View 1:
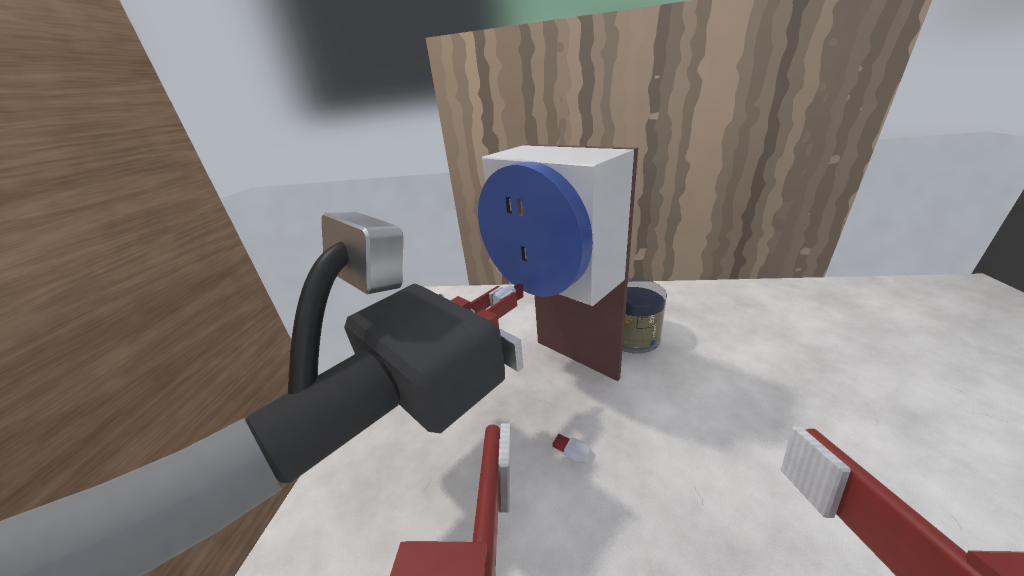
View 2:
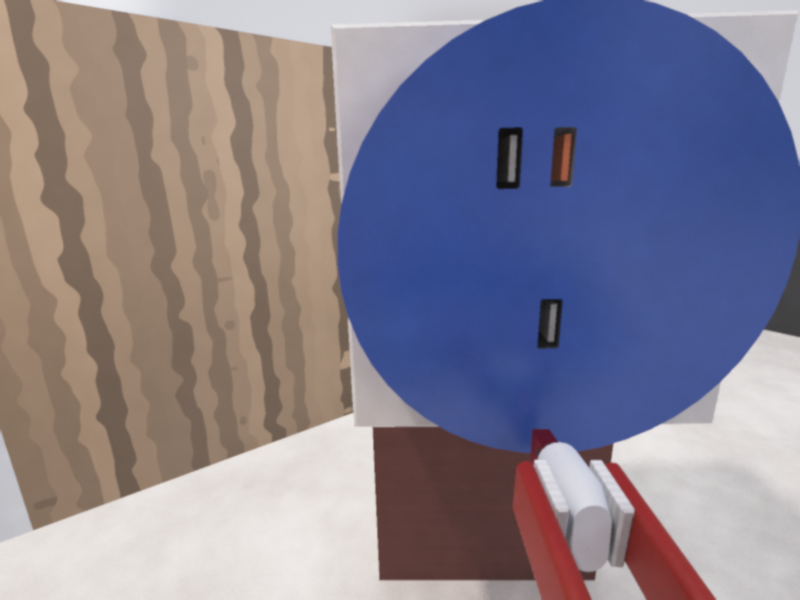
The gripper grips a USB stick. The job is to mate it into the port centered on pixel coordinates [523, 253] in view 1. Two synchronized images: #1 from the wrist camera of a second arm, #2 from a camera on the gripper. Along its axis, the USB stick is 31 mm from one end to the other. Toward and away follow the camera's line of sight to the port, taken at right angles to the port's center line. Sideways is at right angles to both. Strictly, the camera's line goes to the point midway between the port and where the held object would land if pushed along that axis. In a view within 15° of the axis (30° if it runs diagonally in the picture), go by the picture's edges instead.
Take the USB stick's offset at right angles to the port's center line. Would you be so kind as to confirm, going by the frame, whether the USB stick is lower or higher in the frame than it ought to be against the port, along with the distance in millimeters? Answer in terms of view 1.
Lower, 24.7 mm

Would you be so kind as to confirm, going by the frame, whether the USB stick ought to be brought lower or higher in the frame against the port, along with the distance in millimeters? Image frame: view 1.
Higher, 24.7 mm

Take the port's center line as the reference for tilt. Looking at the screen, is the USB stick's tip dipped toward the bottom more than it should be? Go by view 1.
Yes

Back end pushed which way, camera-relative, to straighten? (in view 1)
Away from the camera.

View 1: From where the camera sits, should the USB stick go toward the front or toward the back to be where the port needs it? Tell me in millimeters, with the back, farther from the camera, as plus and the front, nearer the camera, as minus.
-20.7 mm

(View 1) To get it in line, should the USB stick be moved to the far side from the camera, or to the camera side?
To the camera side, 20.7 mm.
